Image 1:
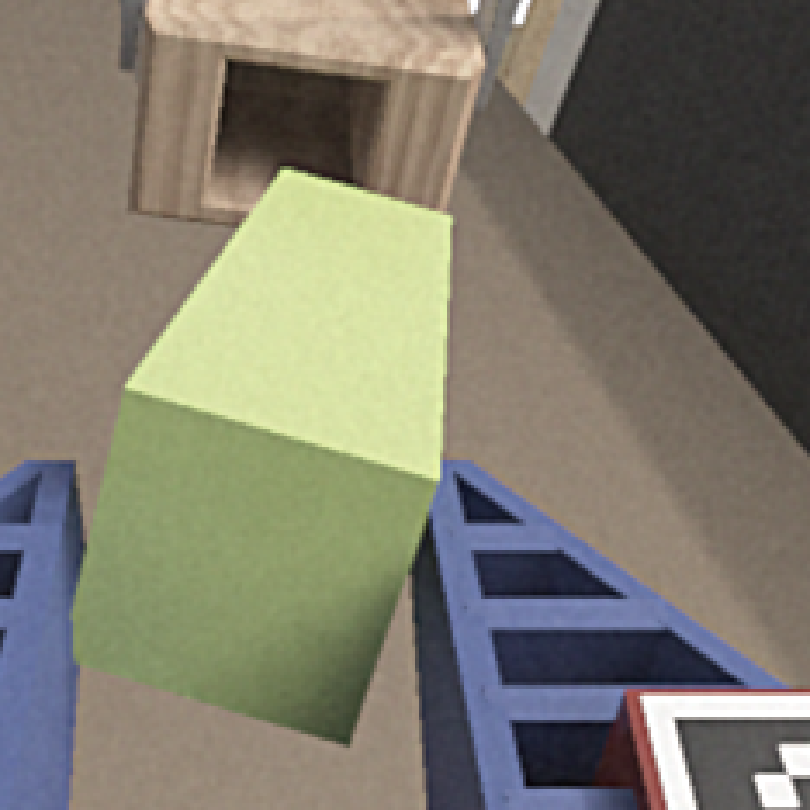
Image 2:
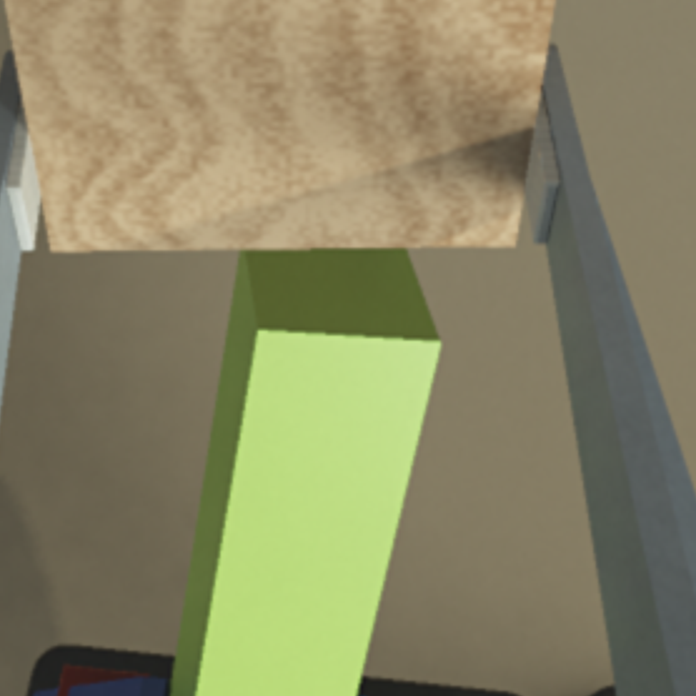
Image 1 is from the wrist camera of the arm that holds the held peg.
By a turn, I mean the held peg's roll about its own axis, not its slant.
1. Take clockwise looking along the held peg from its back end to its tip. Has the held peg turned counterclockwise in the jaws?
No
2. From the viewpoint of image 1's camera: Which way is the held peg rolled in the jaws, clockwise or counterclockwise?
Clockwise
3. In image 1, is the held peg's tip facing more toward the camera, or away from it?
Away
